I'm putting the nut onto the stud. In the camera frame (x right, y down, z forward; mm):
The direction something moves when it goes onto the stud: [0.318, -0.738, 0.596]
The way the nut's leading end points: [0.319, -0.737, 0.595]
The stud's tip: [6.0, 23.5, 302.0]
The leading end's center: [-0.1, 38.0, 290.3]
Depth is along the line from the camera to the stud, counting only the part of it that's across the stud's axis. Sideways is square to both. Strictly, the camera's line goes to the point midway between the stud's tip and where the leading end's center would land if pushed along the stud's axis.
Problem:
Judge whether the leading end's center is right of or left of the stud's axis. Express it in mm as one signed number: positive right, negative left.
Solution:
0.1
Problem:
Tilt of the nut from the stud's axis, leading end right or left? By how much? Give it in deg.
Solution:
0°
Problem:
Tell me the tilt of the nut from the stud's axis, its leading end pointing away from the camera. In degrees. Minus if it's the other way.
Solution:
0
